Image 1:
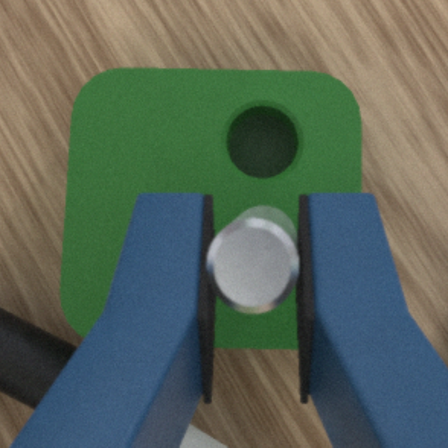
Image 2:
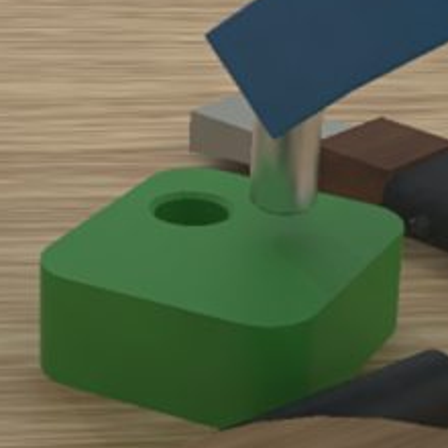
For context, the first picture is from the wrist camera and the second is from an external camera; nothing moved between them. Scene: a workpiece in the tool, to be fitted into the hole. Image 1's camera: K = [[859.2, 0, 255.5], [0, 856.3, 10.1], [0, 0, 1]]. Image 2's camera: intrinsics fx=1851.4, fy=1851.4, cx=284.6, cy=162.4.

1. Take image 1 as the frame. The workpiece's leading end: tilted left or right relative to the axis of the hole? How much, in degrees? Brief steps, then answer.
Leading end at (263, 239)
30 mm back along its center line: (255, 258)
If it were straight, that would be at (264, 251)
The difference has a component of 9.0 px left
At about 8.2 px/mm, that's 9.0 / 8.2 = 1.1 mm
Its top leans asin(1.1 / 30) = 2° that way, so its leading end points right
Answer: right, 2°

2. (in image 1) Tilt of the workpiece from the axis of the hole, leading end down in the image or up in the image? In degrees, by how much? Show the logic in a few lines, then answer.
Leading end at (263, 239)
30 mm back along its center line: (255, 258)
If it were straight, that would be at (264, 251)
The difference has a component of 7.3 px down in the image
At about 8.48 px/mm, that's 7.3 / 8.48 = 0.9 mm
Its top leans asin(0.9 / 30) = 2° that way, so its leading end points up in the image
Answer: up, 2°

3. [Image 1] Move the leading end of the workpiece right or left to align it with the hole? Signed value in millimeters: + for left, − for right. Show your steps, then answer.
Leading end at (263, 239), hole at (262, 141)
Gap along the axis ≈ 4.2 mm
Pushed straight in, it lands at (263, 238)
Its miss has a component of 1.0 px right
Scale that way ≈ 6.14 px/mm
Offset = 1.0 / 6.14 = 0.2 mm
Answer: 0.2

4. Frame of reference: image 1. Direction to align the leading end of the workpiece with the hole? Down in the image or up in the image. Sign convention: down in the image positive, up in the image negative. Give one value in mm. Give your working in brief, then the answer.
Leading end at (263, 239), hole at (262, 141)
Gap along the axis ≈ 4.2 mm
Pushed straight in, it lands at (263, 238)
Its miss has a component of 96.7 px down in the image
Scale that way ≈ 6.25 px/mm
Offset = 96.7 / 6.25 = 15.5 mm
Answer: -15.5
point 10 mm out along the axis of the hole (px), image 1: (262, 137)
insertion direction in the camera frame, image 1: [0.00, 0.21, 0.98]
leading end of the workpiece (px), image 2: (282, 203)
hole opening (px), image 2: (191, 208)
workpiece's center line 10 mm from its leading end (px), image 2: (286, 144)
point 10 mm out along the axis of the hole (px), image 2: (193, 149)
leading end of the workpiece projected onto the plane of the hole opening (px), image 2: (281, 228)
